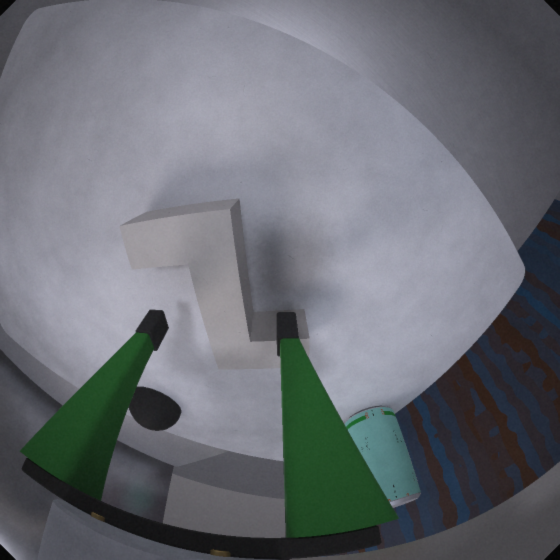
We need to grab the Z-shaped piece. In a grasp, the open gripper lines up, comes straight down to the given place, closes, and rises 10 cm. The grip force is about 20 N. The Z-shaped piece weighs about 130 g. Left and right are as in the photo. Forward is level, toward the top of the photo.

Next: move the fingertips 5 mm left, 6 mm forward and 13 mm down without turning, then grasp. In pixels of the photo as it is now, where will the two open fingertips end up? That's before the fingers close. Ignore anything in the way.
(164, 297) and (266, 298)

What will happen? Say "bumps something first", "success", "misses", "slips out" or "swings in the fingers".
success

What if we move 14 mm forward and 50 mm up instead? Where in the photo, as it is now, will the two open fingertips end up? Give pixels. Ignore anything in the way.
(117, 366) and (277, 380)
